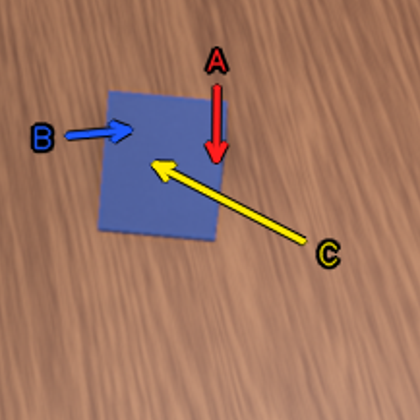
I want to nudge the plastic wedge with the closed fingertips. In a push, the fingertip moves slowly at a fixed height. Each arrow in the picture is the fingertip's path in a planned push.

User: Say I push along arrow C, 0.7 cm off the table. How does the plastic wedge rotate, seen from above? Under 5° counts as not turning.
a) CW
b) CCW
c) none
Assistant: a
